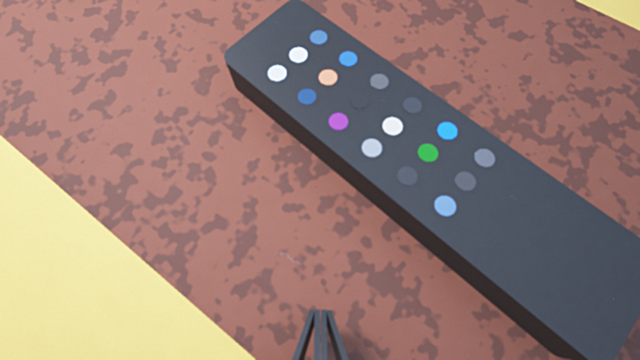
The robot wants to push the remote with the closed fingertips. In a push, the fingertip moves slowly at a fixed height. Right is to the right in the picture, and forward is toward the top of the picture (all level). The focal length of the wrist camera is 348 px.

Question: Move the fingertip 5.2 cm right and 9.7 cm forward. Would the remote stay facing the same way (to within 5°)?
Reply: No

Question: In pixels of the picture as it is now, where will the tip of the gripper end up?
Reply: (440, 73)

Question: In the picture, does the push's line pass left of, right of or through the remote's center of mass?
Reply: Left of it

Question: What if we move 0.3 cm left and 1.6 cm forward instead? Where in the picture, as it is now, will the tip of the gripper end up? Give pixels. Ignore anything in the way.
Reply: (312, 266)

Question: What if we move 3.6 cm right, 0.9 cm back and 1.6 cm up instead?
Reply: (449, 350)
